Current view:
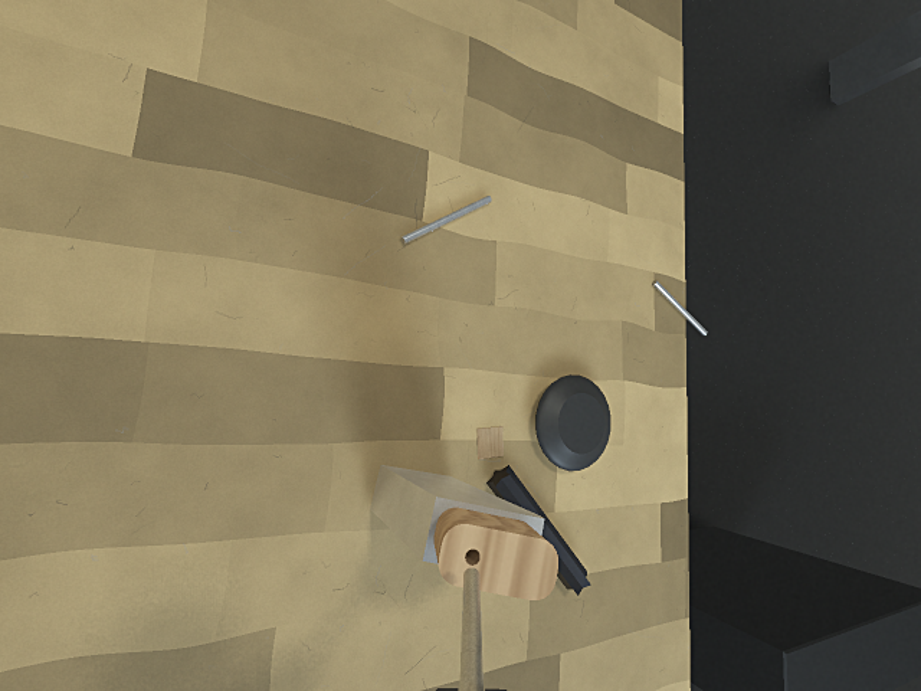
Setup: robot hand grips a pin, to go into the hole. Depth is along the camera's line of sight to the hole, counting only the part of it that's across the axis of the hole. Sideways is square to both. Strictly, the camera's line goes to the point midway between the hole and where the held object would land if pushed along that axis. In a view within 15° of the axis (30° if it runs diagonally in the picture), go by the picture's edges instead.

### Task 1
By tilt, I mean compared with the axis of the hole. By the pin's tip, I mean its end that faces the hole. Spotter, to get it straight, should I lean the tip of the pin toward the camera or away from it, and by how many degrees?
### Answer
Away from the camera, 6°
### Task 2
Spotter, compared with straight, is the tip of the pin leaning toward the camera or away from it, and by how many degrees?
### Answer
Toward the camera, 6°
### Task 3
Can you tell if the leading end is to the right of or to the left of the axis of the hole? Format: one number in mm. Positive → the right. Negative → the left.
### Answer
-2.6
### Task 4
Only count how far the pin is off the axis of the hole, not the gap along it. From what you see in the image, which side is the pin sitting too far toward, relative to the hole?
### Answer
The left
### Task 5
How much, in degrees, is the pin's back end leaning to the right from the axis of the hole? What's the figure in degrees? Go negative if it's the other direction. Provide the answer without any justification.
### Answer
-11
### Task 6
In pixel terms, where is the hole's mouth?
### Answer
(472,557)
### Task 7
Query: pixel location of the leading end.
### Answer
(471,575)
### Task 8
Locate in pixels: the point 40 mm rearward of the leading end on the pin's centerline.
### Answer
(471,674)
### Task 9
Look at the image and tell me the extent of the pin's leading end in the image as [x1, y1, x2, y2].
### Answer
[463, 567, 479, 583]
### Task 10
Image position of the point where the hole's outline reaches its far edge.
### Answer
(475,564)
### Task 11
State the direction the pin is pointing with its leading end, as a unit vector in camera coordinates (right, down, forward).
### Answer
[0.03, 0.00, 1.00]
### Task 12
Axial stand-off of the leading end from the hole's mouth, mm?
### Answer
15.4 mm
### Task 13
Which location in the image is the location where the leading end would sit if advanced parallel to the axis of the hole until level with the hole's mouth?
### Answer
(465,560)
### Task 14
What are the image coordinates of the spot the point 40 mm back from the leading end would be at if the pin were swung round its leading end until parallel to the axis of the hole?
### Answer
(497,639)
